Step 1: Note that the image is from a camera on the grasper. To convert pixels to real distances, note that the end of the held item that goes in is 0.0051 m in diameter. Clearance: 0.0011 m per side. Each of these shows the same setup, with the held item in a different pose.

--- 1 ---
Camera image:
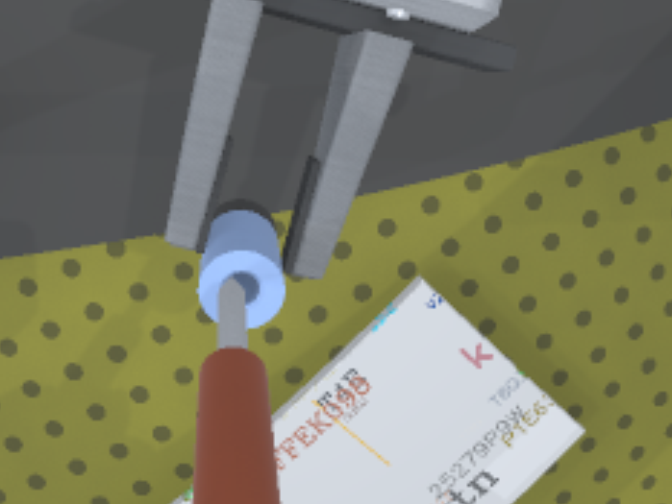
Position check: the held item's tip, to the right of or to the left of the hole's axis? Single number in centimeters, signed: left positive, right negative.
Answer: +0.21
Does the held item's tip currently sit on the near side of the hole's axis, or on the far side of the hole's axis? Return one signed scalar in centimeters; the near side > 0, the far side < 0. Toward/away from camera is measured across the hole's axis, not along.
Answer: +0.29
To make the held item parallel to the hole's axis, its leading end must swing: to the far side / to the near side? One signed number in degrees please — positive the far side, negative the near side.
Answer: +1

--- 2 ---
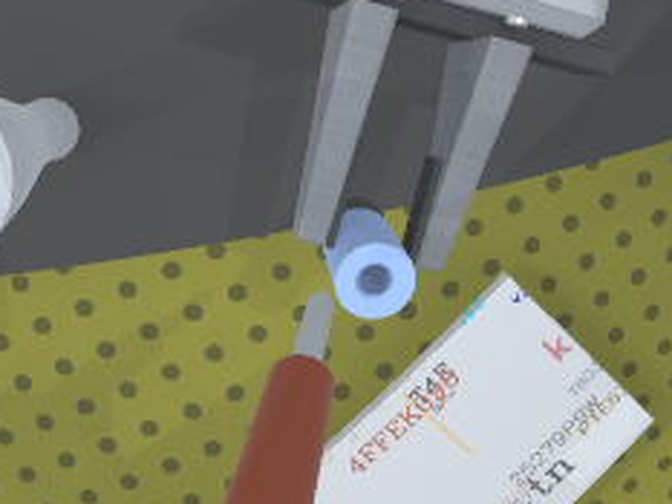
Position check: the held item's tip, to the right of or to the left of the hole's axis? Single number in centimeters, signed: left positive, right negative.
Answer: +1.07
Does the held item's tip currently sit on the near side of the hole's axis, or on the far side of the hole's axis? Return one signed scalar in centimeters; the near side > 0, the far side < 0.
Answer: +0.64

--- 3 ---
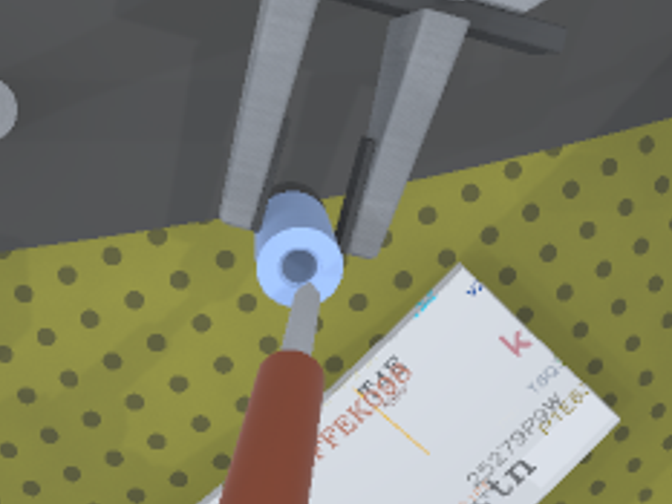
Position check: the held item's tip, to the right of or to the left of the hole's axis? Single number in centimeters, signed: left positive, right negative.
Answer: -0.13
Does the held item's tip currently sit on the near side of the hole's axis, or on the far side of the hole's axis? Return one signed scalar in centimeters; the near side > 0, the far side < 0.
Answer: -0.26

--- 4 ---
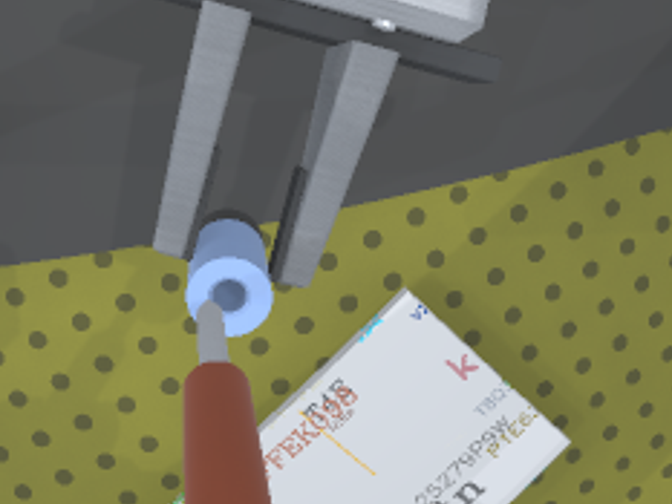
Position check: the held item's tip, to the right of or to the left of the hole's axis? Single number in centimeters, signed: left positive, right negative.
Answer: +0.42
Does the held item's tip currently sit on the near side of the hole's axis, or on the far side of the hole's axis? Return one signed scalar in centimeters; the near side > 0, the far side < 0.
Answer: +0.01
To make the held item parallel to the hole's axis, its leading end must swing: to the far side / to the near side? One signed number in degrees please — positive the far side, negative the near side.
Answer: -1

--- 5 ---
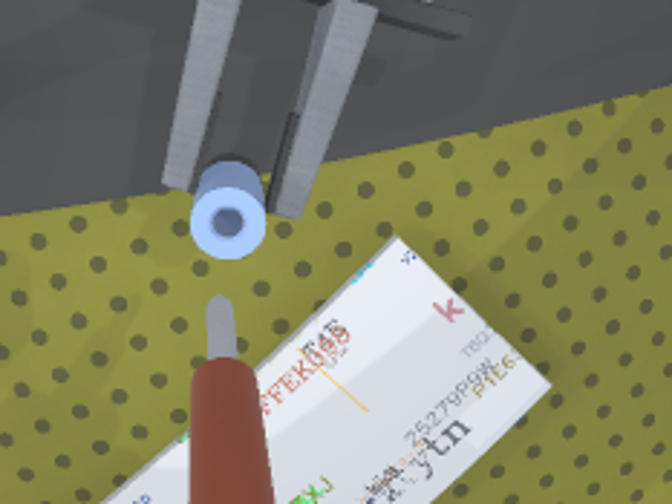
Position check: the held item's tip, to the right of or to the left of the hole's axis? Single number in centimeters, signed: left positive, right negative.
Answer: +0.11
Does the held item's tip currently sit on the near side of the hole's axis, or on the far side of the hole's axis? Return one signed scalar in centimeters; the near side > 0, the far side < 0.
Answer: -0.66
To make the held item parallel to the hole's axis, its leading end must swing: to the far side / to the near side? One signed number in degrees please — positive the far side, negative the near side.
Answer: -1

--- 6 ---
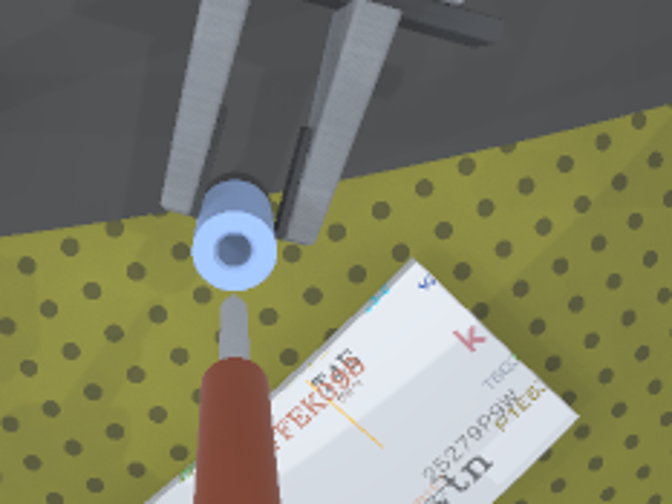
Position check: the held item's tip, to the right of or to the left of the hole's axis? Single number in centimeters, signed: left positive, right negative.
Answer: +0.01
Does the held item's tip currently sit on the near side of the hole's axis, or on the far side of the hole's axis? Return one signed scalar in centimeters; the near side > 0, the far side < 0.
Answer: -0.73
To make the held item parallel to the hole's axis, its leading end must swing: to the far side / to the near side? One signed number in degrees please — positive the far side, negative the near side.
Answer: 0

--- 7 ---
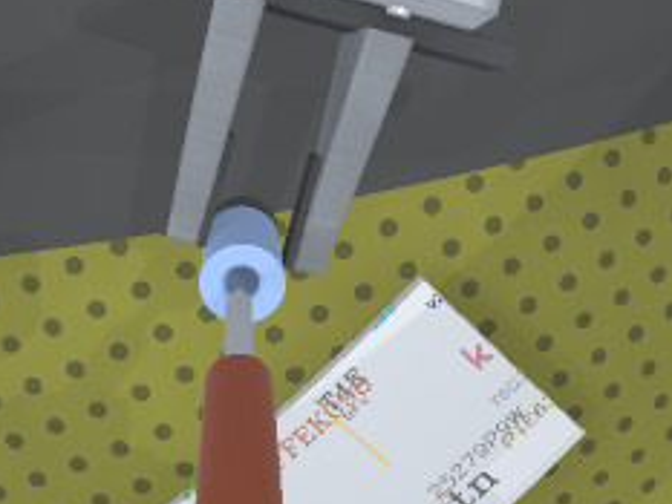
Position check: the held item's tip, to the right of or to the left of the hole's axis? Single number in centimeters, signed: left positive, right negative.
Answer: +0.07
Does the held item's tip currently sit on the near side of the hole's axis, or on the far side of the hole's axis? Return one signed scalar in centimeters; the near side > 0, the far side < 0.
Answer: -0.01
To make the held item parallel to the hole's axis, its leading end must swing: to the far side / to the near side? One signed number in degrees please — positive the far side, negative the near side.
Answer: 0

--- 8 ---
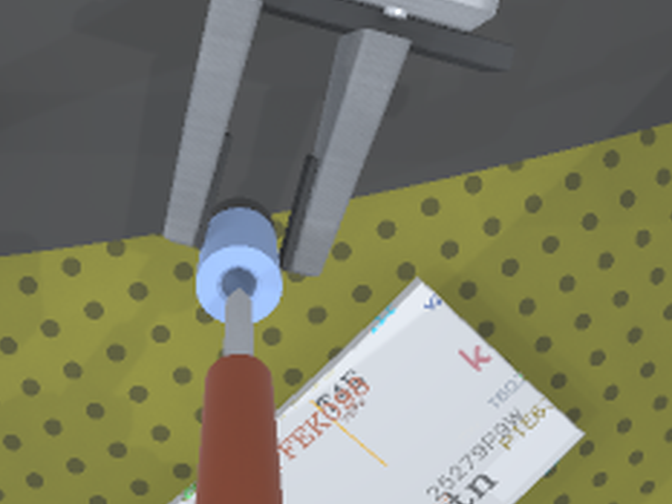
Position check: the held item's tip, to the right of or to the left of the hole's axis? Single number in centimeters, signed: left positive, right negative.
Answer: 0.00
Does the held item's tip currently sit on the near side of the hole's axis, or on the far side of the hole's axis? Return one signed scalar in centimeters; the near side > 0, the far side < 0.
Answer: 0.00
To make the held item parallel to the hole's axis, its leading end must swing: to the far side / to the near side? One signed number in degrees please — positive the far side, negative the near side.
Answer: 0
